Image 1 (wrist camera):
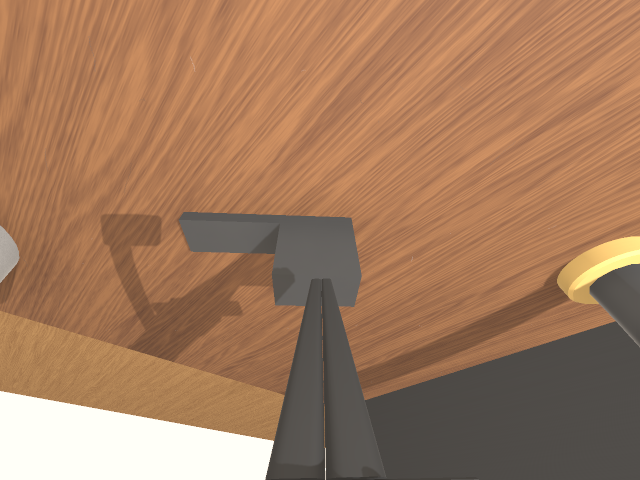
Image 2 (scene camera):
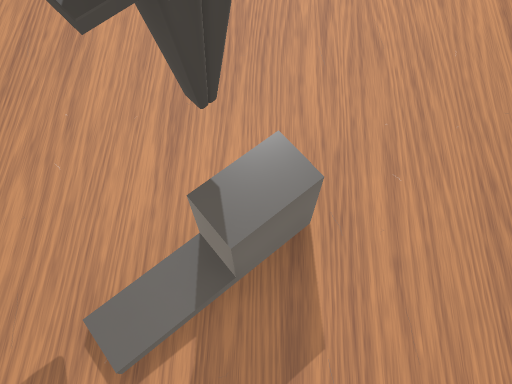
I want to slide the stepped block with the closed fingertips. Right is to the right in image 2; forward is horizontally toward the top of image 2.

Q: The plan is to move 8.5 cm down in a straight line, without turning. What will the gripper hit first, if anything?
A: Nothing
